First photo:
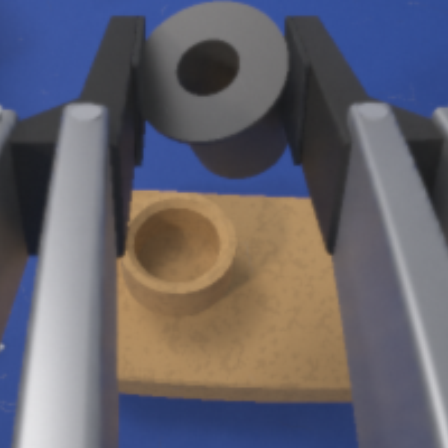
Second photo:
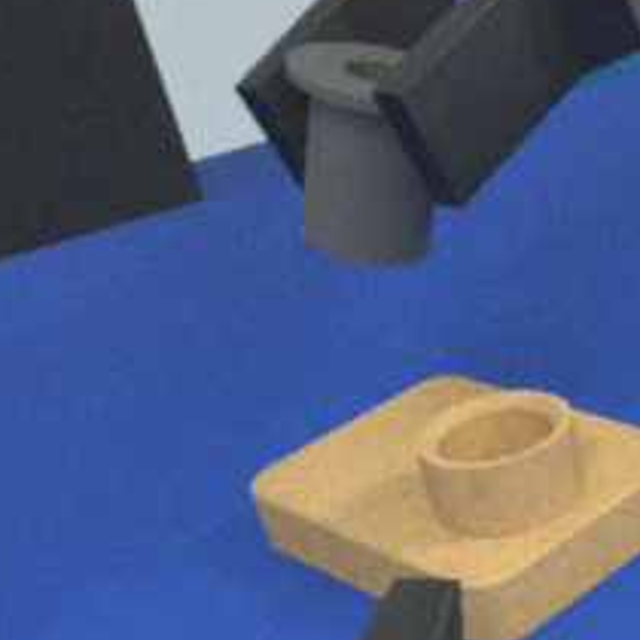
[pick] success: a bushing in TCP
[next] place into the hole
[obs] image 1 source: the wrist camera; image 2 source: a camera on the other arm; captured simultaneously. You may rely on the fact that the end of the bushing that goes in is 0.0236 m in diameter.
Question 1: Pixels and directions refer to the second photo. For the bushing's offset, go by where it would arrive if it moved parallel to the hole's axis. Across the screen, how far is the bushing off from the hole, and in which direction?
14.2 mm to the left
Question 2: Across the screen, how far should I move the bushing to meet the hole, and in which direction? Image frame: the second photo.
14.2 mm to the right
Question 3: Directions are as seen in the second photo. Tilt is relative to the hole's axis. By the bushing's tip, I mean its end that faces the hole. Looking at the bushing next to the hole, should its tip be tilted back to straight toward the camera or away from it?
Its tip should be tilted back toward the camera.
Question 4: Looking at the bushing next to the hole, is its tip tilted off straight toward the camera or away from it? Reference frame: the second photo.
Its tip is tilted off away from the camera.
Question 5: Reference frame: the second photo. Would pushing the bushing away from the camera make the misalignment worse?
Yes
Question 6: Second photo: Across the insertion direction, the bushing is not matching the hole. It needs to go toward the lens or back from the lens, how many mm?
Toward the lens, 7.8 mm.
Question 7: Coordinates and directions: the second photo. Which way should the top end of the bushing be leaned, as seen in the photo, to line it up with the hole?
Left
